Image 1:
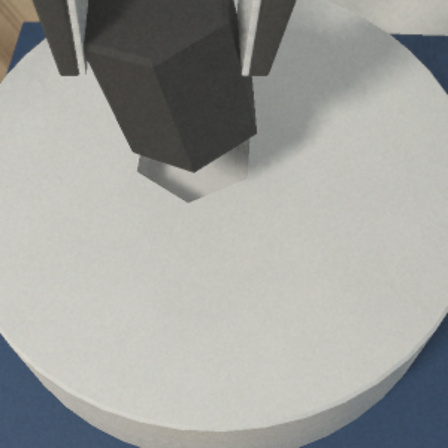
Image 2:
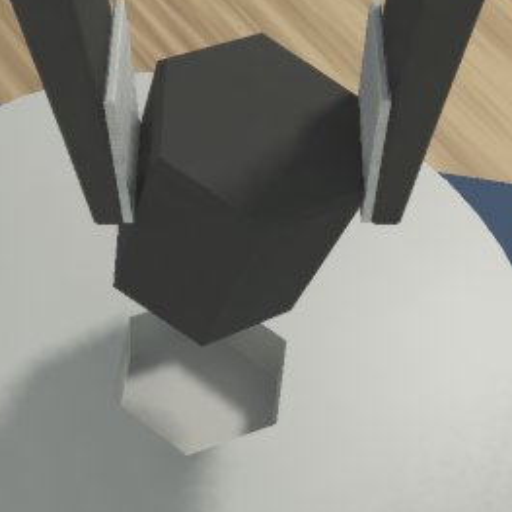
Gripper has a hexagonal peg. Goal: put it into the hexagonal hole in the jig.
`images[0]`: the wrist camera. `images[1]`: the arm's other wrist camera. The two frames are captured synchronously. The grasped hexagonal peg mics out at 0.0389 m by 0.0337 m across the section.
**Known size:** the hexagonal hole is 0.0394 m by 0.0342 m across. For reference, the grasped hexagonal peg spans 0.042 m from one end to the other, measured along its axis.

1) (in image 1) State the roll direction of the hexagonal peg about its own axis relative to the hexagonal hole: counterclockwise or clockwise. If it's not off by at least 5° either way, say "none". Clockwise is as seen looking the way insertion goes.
counterclockwise
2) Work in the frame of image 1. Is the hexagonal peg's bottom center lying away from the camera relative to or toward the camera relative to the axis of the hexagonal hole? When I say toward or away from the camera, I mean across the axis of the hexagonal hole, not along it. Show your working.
Image 1: bottom at (194, 117), hexagonal hole at (194, 148)
Image 2: bottom at (204, 256), hexagonal hole at (201, 369)
Let g be the gap along the axis, d the offset away from image 1's camera, and s the offset to the right in image 1
s ≈ 0.6 mm
In image 1 it looks 8.4 mm out along the axis: 0.56 g + 0.83 d = 8.4
In image 2 it looks 21.3 mm out along the axis: 0.46 g - 0.88 d - 0.1 s = 21.3
Solving: g = 28.7 mm, d = -9.3 mm
=> toward
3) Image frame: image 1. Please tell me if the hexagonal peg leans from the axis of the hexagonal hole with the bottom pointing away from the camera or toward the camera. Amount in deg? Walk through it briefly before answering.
Bottom at (194, 117)
30 mm back along its center line: (166, 39)
If it were straight, that would be at (188, 43)
The difference has a component of 7.3 px away from the camera
At about 3.12 px/mm, that's 7.3 / 3.12 = 2.3 mm
Its back end leans asin(2.3 / 30) = 4° that way, so its bottom points toward the camera
=> toward, 4°
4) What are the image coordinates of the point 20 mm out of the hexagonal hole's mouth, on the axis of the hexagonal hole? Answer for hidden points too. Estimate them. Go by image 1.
(191, 110)
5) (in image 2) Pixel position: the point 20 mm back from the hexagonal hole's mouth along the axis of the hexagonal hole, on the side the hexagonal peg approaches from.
(206, 321)
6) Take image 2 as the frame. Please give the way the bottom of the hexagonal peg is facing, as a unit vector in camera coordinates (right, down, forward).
[-0.25, 0.42, 0.87]
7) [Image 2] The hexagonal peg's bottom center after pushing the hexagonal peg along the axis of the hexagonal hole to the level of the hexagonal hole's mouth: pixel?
(197, 331)
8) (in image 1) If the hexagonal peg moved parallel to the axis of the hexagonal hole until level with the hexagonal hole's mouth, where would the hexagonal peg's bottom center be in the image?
(198, 172)
